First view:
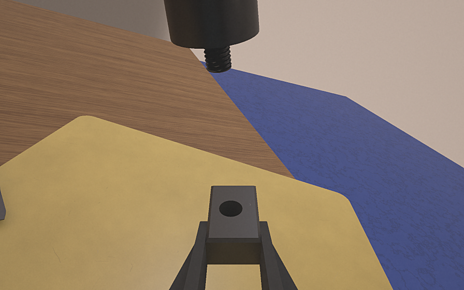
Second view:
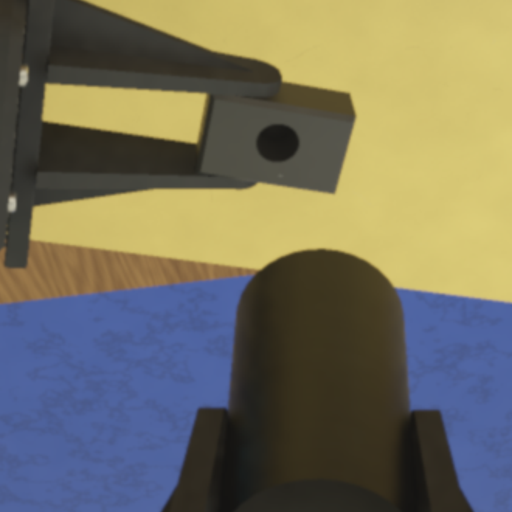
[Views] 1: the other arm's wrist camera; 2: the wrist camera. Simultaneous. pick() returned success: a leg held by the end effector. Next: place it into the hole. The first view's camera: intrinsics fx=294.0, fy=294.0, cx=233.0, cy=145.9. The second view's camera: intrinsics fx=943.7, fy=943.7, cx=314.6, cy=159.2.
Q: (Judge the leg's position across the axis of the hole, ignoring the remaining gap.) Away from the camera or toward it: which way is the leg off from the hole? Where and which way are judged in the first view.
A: away
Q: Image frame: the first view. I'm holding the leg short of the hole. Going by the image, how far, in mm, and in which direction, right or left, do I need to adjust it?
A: 4 mm, right
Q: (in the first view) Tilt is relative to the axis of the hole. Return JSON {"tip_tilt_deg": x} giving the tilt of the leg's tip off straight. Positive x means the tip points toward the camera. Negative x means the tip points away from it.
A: {"tip_tilt_deg": -7}
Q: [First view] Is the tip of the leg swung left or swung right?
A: It's swung right.
